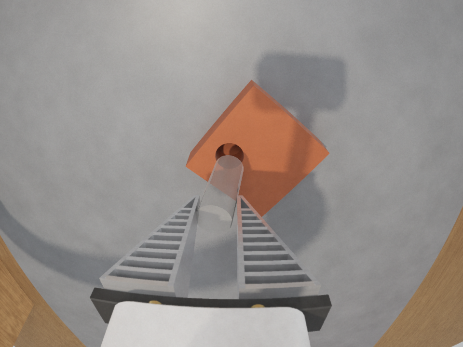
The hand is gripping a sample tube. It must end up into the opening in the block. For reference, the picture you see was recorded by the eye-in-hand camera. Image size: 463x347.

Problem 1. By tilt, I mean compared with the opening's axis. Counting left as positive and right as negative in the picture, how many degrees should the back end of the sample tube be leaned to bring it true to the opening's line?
-7.9°
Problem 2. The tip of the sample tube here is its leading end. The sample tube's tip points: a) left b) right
b
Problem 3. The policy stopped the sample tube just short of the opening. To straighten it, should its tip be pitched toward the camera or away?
Its tip should be pitched away from the camera.
